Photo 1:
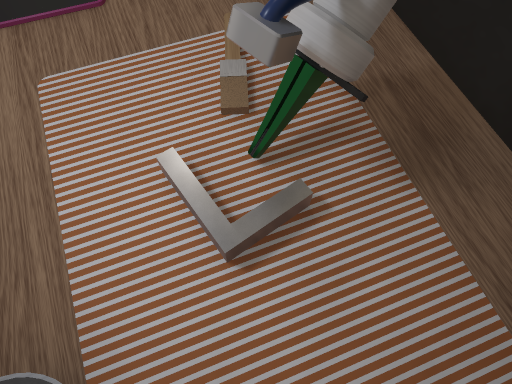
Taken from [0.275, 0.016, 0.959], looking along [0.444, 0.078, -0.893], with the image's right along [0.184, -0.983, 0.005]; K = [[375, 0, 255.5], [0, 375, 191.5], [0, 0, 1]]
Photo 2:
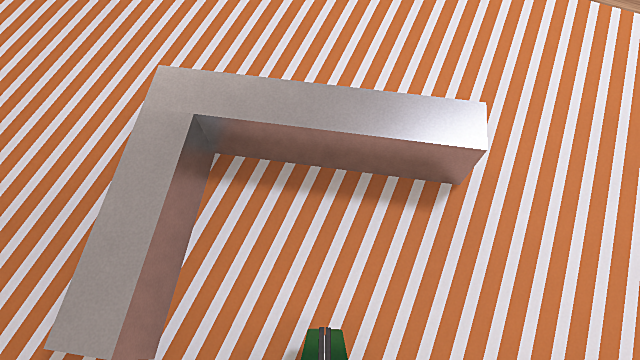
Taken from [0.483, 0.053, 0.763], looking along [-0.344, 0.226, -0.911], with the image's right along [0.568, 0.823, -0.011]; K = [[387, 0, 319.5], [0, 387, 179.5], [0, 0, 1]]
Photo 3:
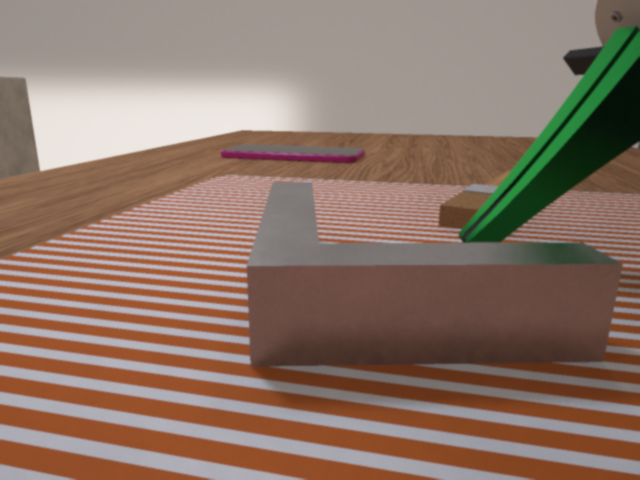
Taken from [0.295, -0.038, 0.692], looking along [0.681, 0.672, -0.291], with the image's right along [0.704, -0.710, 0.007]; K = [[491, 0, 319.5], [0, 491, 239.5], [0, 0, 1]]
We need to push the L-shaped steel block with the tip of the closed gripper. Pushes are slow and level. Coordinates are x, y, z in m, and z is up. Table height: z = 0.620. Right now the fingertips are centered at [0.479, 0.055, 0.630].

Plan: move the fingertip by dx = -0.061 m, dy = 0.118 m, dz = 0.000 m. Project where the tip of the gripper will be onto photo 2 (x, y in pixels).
[464, 50]

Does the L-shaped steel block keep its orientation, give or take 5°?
No.
